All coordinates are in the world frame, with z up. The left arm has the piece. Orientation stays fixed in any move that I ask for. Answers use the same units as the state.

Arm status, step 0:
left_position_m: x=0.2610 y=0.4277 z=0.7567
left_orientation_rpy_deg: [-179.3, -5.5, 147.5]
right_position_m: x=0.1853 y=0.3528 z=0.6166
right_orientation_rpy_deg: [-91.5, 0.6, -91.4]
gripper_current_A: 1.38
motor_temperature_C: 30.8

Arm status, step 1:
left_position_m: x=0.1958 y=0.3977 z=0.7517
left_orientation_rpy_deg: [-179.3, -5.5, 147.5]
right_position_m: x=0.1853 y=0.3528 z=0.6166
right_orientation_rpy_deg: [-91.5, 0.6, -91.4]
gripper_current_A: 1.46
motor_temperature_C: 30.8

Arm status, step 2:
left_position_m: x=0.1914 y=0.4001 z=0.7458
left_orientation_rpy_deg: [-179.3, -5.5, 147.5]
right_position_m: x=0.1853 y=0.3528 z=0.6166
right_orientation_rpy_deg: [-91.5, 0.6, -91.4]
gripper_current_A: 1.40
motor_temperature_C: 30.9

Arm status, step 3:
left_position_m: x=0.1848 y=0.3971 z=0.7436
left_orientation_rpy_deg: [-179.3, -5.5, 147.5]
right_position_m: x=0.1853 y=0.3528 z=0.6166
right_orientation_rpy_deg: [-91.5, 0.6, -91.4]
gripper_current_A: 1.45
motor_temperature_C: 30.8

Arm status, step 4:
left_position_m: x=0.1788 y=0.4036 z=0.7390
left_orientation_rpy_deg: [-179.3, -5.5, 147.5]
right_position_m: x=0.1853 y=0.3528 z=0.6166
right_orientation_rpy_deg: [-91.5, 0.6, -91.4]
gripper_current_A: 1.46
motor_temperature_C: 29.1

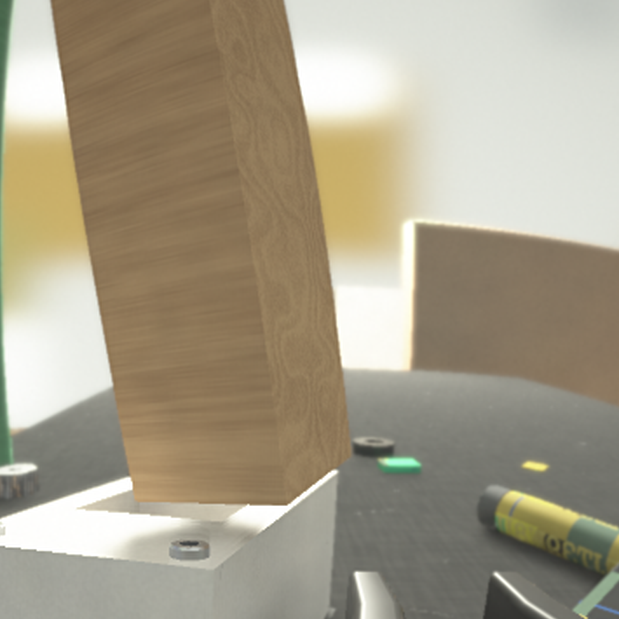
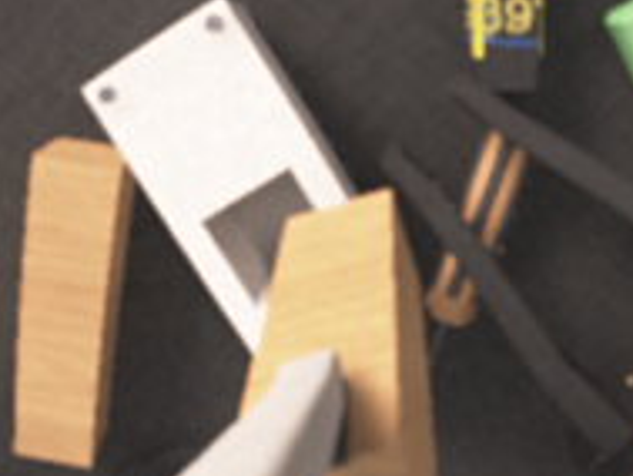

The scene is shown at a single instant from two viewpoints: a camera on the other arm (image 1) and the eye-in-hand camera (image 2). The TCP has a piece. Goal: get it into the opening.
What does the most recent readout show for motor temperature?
29.1 C

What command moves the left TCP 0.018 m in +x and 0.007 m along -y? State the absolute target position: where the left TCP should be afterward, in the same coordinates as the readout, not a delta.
x=0.1968 y=0.3966 z=0.7390
